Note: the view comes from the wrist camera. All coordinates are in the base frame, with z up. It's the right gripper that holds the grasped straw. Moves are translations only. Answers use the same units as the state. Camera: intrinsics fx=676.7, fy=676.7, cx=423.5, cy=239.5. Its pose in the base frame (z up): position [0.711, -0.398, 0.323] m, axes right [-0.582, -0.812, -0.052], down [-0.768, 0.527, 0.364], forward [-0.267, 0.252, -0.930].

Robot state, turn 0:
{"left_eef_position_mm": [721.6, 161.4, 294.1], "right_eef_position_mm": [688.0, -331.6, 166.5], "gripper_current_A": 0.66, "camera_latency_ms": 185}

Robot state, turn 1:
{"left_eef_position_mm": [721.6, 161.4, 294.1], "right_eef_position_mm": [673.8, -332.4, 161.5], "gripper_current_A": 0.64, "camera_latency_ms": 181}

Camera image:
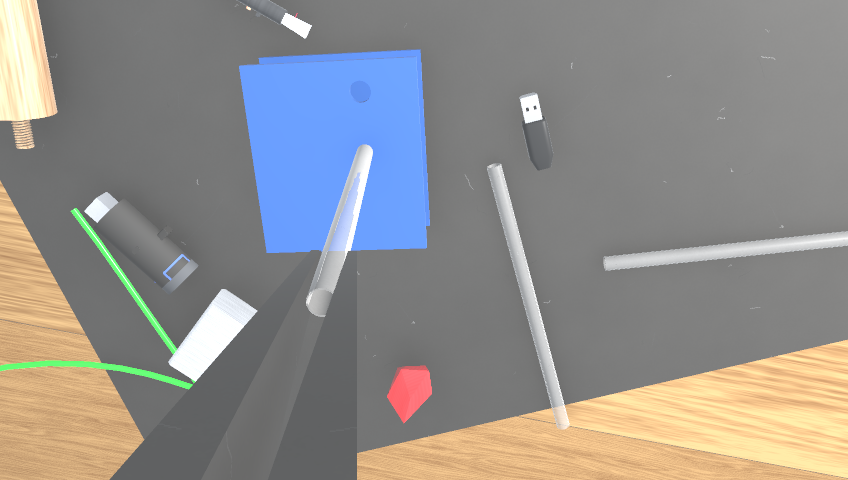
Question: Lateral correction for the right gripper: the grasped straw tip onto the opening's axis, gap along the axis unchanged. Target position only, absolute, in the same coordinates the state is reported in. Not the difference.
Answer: [695.9, -346.6, 161.5]
